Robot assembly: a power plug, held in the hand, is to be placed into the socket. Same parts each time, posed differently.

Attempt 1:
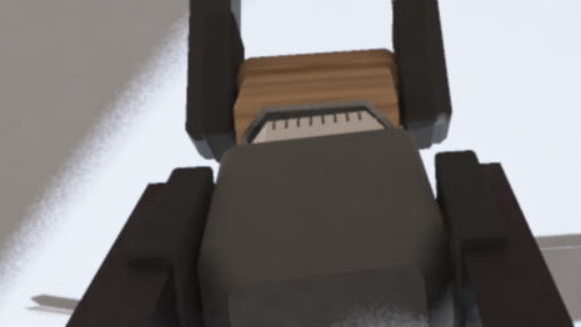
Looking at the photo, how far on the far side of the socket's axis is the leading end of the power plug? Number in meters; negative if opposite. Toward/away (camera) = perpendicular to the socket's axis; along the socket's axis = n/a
0.0001
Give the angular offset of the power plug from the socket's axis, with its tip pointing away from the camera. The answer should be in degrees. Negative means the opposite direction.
-1
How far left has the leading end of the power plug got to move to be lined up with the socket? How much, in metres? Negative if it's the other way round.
0.0003
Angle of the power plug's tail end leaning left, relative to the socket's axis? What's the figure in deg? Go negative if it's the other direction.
-2
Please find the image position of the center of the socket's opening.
(318, 139)
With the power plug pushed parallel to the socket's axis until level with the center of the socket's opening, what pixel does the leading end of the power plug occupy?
(319, 139)

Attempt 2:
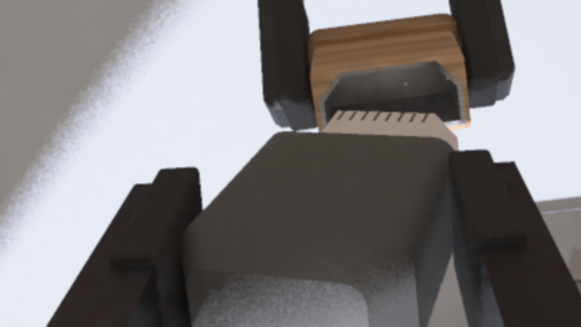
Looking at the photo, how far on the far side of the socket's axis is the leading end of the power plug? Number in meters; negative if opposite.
0.0023
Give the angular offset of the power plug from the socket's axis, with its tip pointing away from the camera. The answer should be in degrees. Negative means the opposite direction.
0
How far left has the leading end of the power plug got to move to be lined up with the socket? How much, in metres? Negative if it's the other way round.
-0.0013
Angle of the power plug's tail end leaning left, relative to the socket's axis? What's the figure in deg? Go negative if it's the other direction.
17
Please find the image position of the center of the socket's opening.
(391, 100)
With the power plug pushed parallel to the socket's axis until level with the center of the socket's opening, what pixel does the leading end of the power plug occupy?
(385, 113)

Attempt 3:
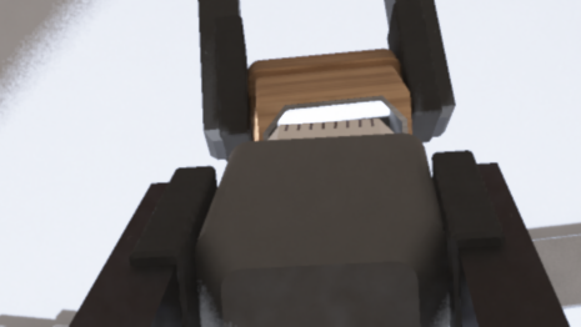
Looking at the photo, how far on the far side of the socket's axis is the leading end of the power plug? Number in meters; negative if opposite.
-0.0014
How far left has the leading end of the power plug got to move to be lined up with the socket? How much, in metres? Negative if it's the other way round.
-0.0015
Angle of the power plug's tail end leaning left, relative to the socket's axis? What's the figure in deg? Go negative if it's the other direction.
7
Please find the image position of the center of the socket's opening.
(336, 134)
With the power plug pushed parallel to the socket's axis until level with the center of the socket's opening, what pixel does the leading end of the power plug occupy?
(326, 129)

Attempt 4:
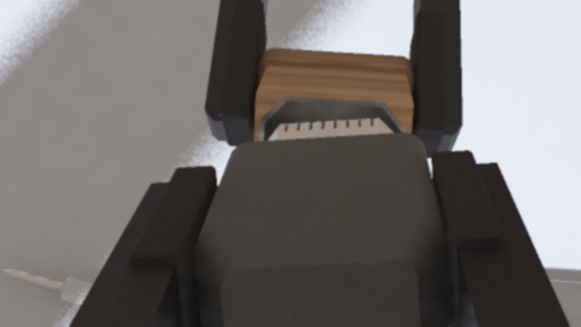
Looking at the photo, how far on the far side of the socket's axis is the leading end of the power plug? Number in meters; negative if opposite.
0.0001
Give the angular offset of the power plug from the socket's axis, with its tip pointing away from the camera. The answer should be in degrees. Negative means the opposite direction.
0
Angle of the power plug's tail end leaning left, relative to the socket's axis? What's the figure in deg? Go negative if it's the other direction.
0
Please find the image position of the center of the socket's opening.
(332, 133)
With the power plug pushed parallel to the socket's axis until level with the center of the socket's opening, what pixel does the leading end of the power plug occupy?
(332, 134)

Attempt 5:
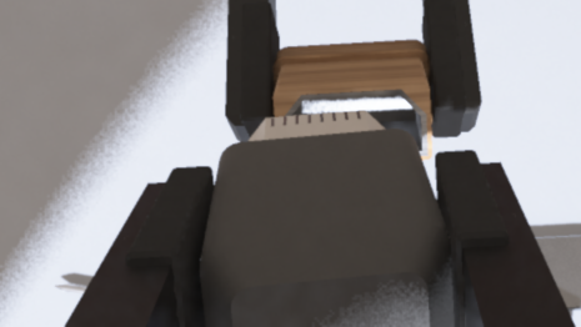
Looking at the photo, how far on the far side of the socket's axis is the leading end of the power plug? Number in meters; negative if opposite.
-0.0004
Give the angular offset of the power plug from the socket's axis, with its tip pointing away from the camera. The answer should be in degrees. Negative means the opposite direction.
-2
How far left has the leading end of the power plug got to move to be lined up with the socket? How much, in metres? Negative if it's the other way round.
-0.0060
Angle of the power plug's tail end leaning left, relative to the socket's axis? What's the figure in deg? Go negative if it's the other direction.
-4
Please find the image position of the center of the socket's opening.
(353, 126)
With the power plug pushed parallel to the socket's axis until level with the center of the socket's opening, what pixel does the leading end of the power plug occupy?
(319, 122)

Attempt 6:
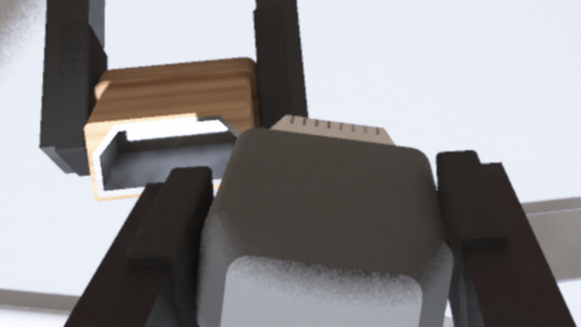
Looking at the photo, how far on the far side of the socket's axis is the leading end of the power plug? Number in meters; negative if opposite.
-0.0027
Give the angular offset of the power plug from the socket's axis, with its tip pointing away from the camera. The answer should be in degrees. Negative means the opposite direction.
3
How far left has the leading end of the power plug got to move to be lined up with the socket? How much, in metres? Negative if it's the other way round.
0.0266
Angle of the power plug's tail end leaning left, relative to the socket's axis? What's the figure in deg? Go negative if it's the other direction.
7
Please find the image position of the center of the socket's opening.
(171, 154)
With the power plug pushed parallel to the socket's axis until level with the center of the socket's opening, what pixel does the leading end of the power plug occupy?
(328, 138)

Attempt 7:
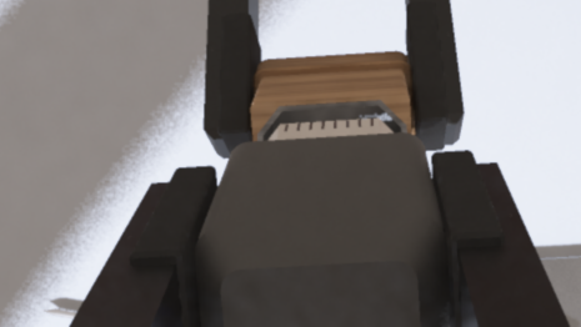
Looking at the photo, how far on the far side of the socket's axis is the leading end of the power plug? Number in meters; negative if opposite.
0.0000
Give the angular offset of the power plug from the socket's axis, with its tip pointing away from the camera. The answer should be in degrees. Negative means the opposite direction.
0
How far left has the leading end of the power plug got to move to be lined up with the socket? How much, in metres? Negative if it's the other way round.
0.0000
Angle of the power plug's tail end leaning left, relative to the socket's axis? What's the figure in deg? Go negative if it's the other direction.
0
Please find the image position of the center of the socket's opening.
(332, 138)
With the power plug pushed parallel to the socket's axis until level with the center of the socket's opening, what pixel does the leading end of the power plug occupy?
(332, 138)

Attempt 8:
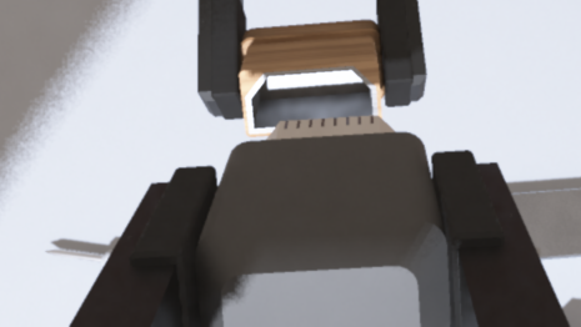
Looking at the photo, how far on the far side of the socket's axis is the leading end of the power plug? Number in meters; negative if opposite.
-0.0025
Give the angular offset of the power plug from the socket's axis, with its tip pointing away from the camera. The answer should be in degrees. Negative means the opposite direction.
3
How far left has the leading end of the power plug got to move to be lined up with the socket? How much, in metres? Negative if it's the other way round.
0.0038
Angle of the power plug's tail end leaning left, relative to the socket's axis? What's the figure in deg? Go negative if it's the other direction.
2
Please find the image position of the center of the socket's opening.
(311, 99)
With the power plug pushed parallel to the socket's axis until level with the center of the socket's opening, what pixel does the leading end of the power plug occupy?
(330, 87)
